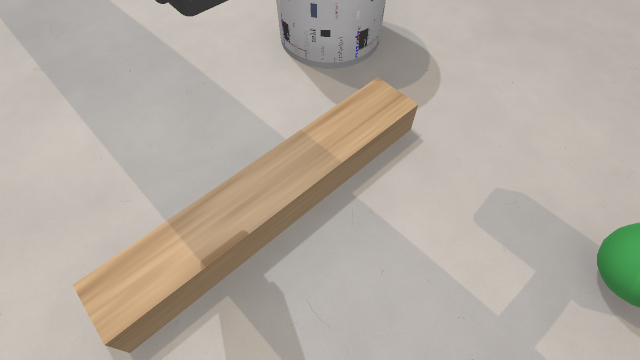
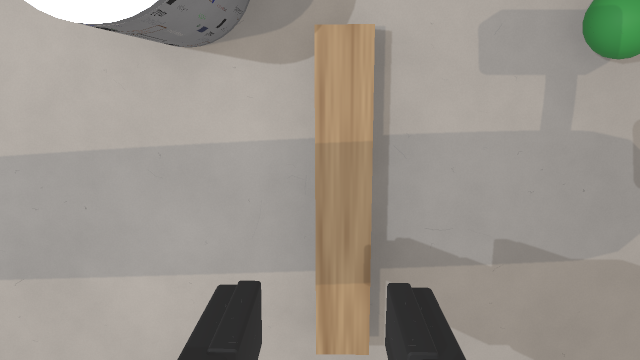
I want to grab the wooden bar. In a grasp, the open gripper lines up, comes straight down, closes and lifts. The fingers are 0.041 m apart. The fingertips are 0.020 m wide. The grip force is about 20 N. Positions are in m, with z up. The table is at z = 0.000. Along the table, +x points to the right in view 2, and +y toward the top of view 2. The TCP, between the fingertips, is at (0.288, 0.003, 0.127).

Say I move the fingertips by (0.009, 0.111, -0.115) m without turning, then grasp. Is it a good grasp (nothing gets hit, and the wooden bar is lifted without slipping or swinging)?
Yes.

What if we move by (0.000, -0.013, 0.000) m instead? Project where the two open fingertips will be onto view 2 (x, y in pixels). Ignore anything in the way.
(262, 348) and (384, 350)

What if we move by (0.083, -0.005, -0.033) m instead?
(483, 287) and (588, 289)

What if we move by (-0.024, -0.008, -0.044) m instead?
(220, 282) and (316, 283)
